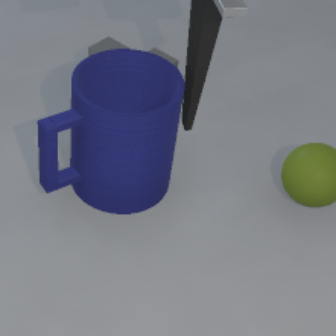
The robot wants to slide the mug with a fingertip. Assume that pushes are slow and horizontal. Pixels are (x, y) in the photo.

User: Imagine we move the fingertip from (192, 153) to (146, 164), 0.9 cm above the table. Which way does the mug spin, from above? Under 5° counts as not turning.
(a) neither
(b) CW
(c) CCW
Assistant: a
